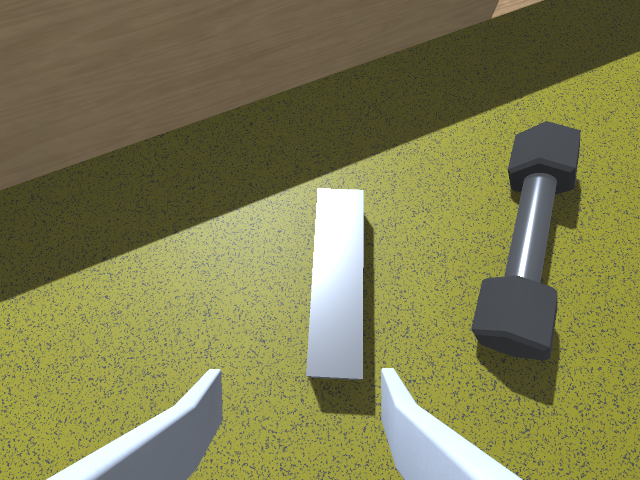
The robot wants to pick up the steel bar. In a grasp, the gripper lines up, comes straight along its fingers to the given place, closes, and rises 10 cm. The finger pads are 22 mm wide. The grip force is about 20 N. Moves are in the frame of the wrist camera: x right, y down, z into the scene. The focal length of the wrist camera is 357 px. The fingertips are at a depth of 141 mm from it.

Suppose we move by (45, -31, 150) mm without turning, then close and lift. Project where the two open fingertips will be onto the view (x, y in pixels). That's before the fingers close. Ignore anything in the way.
(328, 277) and (405, 276)

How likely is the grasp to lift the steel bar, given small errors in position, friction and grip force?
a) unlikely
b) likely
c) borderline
a
